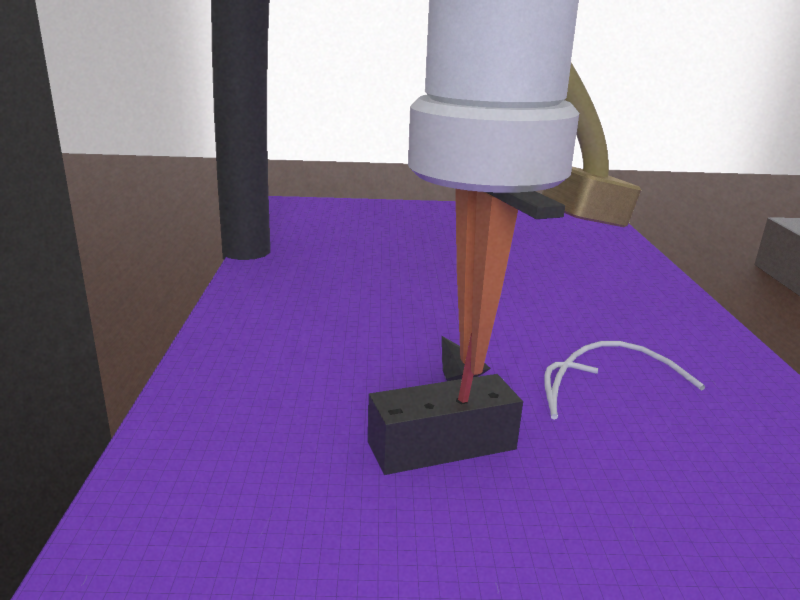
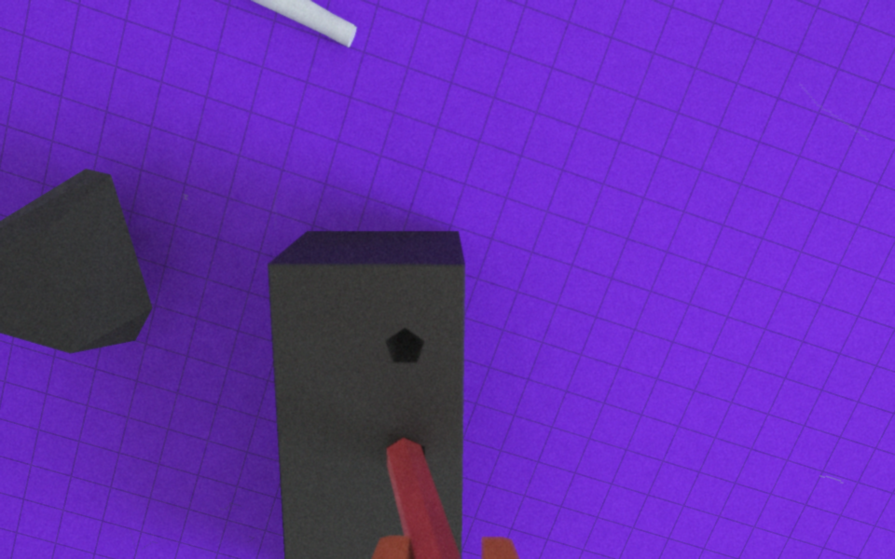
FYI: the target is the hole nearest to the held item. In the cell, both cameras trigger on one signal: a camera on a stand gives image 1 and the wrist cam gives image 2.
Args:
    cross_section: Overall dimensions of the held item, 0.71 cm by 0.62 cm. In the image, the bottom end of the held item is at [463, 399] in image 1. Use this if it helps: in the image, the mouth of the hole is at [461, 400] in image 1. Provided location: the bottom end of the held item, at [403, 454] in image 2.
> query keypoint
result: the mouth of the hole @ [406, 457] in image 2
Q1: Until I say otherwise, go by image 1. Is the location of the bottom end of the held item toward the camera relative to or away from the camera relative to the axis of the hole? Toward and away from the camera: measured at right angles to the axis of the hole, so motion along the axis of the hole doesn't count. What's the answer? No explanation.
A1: Away
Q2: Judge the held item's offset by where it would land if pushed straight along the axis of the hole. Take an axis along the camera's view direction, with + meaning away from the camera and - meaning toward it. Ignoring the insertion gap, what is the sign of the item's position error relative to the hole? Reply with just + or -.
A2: +
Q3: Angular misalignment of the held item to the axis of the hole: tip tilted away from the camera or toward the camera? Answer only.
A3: Away
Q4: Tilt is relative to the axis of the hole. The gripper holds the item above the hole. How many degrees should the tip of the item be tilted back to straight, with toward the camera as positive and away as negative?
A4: +10°
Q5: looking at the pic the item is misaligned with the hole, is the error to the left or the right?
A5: to the right
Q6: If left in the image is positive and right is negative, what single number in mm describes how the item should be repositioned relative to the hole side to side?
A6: +0.7 mm
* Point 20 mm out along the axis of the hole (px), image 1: [464, 372]
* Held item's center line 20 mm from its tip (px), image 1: [468, 374]
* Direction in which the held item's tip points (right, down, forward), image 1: [-0.08, 0.81, 0.57]
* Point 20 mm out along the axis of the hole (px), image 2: [400, 519]
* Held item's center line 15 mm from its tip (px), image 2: [416, 498]
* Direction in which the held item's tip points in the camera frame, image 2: [-0.21, -0.24, 0.95]
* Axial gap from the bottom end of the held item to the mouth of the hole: 0.7 mm
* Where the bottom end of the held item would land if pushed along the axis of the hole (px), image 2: [403, 452]
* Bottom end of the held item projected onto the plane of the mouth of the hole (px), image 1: [463, 400]
